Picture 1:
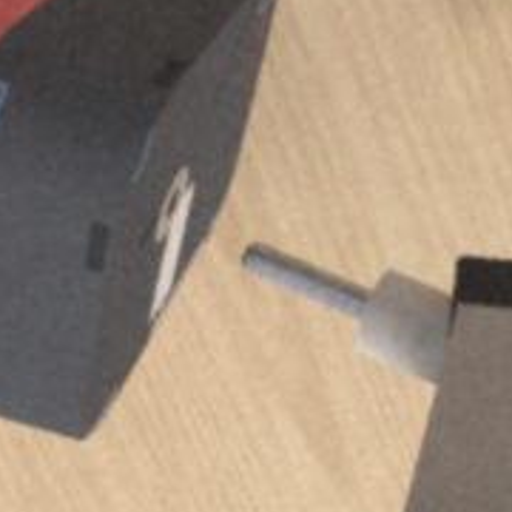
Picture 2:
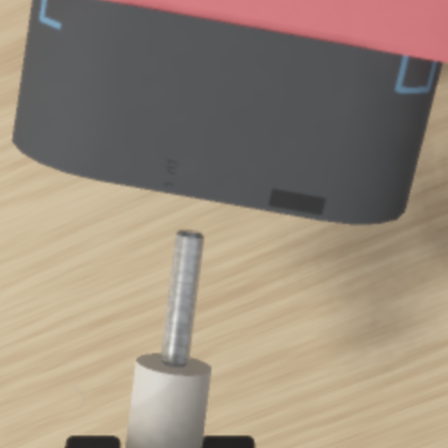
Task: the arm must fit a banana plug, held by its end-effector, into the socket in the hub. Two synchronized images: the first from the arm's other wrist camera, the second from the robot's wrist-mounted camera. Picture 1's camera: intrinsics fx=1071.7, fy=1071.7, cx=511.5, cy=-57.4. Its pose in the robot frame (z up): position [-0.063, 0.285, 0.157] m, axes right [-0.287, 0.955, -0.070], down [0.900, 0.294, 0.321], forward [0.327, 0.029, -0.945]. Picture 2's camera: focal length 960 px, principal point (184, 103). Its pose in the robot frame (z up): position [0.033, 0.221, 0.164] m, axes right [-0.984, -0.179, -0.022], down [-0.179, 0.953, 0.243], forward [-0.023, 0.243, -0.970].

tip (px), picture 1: (247, 254)
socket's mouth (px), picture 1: (172, 203)
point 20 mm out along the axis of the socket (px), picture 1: (322, 248)
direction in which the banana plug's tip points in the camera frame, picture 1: [-0.92, -0.31, 0.22]
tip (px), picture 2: (190, 230)
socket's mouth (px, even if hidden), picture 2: (221, 149)
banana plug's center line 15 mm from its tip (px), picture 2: (176, 342)
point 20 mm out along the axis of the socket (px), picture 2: (194, 284)
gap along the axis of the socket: 11.3 mm
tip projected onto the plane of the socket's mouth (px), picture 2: (206, 151)
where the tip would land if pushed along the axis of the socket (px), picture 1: (161, 228)

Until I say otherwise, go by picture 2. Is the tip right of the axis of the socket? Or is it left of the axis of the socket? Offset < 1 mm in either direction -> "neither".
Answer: left

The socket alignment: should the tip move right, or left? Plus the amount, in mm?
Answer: 2.0 mm right

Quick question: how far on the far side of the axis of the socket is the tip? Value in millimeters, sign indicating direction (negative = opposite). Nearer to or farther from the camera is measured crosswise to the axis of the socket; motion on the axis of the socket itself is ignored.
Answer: -2.7

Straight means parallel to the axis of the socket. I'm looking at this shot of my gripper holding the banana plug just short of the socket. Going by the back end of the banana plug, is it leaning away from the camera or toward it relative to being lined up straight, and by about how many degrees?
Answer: Toward the camera, 14°

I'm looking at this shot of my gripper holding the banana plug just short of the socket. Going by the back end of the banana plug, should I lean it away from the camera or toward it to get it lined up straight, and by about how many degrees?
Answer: Away from the camera, 14°

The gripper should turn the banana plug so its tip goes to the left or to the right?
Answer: So the tip goes to the right.

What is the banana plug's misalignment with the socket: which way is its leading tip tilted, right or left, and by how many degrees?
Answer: Left, 4 degrees

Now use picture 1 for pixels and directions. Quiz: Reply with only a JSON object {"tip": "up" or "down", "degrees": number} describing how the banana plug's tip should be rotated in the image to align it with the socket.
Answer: {"tip": "down", "degrees": 6}

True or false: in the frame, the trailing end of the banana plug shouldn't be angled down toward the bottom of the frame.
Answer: True

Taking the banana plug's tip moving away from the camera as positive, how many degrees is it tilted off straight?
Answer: 13°

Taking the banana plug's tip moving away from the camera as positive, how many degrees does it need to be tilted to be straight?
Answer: -13°
